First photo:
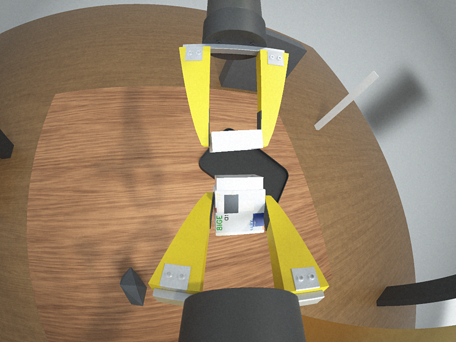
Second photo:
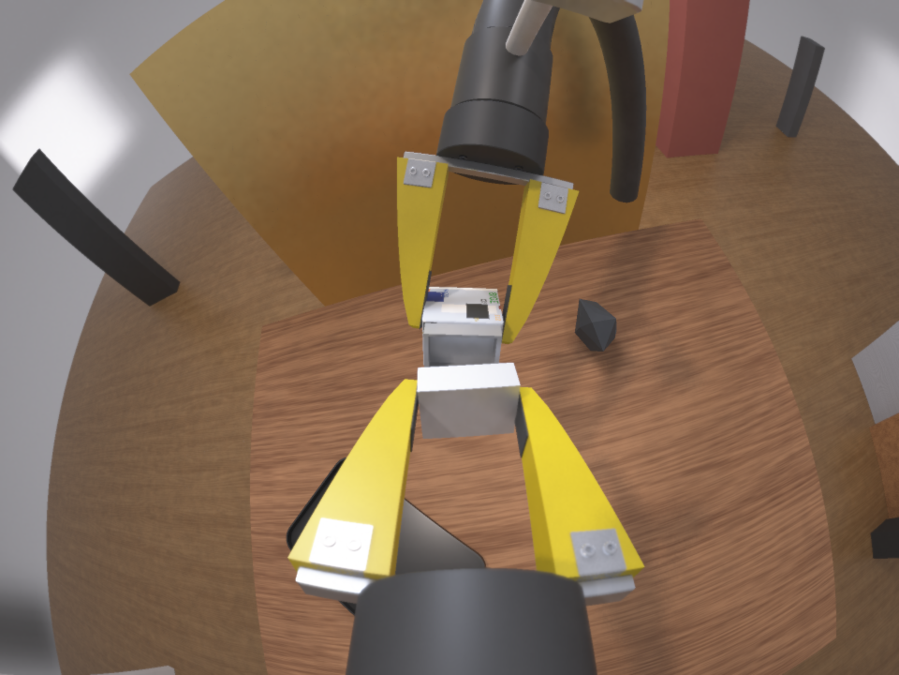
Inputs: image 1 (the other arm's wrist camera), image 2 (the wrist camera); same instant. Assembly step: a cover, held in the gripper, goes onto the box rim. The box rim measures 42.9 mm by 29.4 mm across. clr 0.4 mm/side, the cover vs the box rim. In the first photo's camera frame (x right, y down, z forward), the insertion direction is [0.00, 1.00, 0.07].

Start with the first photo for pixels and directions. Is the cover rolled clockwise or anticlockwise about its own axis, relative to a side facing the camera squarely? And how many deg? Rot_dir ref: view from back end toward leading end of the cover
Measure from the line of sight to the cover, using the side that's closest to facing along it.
Anticlockwise, 13 deg
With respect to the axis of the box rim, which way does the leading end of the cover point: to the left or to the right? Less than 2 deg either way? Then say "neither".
Right
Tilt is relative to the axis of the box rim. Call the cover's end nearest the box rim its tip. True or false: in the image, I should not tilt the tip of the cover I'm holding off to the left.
False
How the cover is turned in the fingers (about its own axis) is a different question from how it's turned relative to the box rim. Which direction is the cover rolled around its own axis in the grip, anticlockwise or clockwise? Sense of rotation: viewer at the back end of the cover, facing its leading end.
Anticlockwise
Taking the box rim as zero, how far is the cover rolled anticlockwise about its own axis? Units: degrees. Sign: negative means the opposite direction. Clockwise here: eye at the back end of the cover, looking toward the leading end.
2
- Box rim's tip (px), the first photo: (237, 176)
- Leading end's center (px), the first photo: (234, 150)
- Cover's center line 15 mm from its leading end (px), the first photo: (233, 135)
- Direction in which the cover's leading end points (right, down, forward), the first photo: [0.08, 0.99, 0.08]
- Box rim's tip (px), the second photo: (461, 356)
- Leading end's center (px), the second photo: (465, 390)
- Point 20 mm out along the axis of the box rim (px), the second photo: (462, 379)
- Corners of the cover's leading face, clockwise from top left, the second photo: (417, 367), (513, 362), (508, 409), (422, 415)
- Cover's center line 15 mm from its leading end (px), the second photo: (468, 411)
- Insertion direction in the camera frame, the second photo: [0.02, -0.56, 0.83]
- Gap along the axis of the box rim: 25 mm
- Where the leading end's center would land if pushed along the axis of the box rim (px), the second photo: (465, 360)
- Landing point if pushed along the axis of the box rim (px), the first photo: (234, 175)
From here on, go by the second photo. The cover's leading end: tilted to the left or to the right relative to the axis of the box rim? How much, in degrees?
Left, 4 deg
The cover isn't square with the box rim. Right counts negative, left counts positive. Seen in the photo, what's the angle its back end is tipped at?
-4°
